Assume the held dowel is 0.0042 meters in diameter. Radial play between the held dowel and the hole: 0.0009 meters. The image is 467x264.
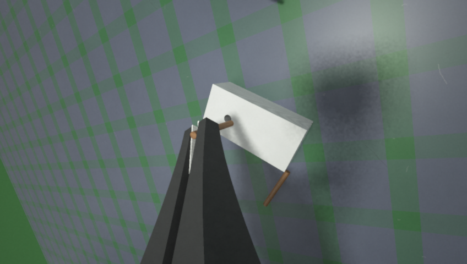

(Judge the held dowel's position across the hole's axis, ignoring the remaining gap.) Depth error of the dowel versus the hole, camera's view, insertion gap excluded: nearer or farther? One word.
nearer
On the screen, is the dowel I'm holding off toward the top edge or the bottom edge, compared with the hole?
bottom
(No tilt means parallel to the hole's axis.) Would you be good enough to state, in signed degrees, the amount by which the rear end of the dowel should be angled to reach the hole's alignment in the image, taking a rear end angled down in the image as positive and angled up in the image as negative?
+4°
